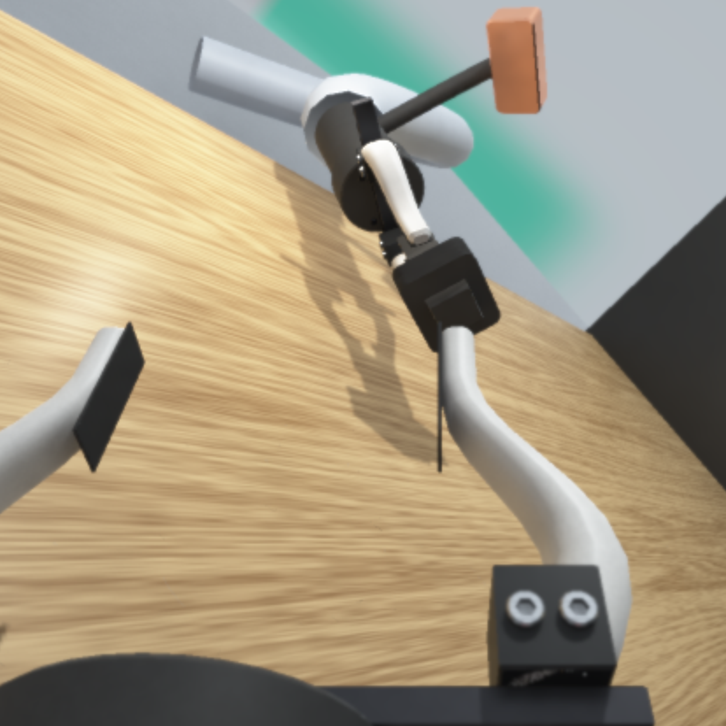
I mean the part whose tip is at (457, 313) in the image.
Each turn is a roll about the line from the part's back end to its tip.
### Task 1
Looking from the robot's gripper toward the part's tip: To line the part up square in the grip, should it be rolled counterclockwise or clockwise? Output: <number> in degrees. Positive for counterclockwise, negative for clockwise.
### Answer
+12
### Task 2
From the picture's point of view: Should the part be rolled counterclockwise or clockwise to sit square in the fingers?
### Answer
clockwise
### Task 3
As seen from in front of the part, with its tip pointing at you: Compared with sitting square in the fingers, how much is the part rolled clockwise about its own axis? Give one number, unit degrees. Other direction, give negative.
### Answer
-12
